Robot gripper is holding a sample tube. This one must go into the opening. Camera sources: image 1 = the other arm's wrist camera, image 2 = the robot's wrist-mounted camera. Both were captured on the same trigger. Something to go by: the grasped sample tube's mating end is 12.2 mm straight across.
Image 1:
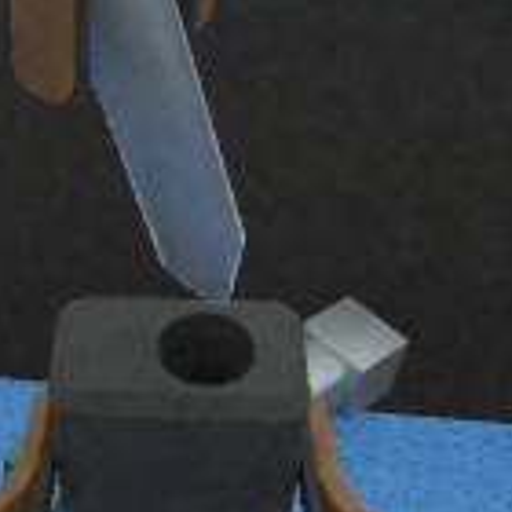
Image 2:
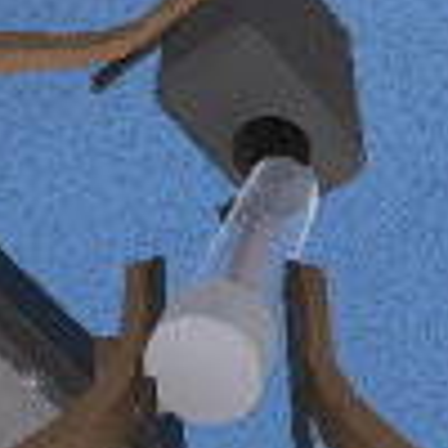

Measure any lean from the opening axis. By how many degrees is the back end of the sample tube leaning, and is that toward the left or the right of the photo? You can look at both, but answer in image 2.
10°, toward the left.

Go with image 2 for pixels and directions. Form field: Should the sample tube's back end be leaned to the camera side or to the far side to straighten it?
The back end should be leaned 12° to the far side.

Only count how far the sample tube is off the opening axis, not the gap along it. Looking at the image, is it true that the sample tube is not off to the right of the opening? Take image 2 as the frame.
No
